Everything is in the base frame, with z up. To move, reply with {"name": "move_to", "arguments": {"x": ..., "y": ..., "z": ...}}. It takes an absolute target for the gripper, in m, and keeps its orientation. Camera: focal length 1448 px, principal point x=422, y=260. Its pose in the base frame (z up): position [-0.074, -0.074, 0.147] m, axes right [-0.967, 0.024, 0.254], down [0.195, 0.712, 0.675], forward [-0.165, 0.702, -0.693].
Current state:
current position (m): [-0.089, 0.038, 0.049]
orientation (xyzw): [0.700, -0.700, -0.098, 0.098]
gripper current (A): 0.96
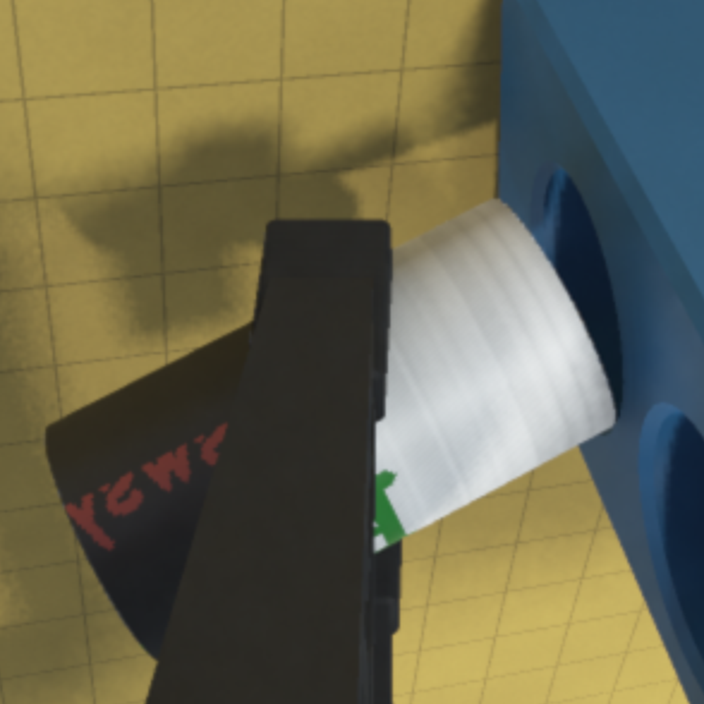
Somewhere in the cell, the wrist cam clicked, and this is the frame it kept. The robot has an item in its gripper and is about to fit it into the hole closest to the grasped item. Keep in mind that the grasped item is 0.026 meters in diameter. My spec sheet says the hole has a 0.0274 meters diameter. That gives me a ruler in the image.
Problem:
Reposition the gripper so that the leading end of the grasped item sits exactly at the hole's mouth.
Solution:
{"name": "move_to", "arguments": {"x": -0.093, "y": 0.042, "z": 0.044}}
